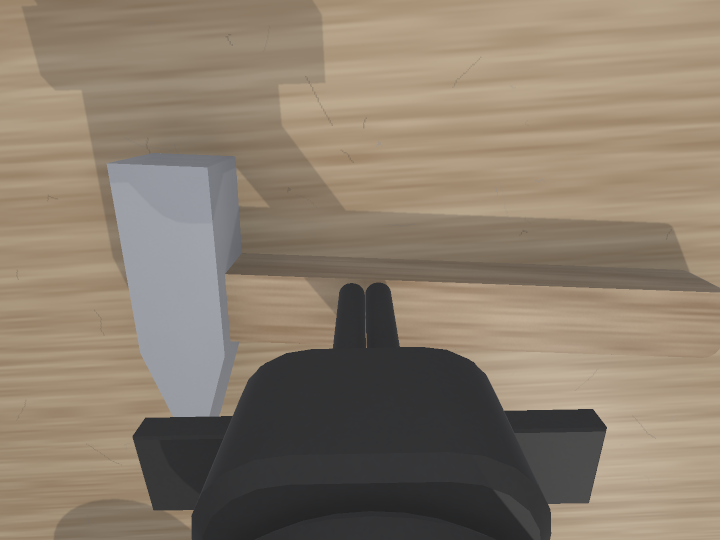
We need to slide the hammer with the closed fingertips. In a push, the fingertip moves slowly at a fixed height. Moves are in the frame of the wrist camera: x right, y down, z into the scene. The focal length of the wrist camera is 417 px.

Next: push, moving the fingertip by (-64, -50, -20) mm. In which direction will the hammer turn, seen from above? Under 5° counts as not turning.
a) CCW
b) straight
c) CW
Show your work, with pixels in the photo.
The push goes from (365, 306) to (155, 146).
In the photo, it goes mostly left.
The center of mass is at (219, 290). Projected to the push's height, it's at (211, 301).
The push's line passes above the center of mass.
Pushing left, above the center of mass, turns it counterclockwise.
Answer: a

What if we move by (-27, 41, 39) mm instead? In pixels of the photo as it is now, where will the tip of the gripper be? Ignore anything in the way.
(302, 391)

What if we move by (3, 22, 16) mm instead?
(372, 358)

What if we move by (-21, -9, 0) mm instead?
(305, 280)

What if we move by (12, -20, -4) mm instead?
(399, 248)
